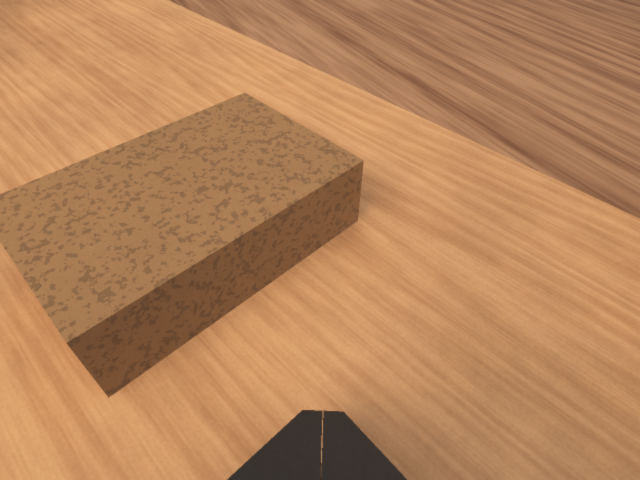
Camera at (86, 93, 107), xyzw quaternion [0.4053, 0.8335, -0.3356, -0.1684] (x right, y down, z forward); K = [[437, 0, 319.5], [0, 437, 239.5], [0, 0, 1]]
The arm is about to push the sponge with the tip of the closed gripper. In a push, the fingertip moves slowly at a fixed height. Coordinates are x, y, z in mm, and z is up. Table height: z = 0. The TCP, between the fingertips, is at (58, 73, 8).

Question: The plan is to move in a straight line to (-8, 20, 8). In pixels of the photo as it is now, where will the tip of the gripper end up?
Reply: (319, 192)

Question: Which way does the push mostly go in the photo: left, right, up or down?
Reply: up

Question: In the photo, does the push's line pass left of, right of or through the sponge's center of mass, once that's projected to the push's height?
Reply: Right of it

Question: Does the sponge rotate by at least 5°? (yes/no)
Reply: yes
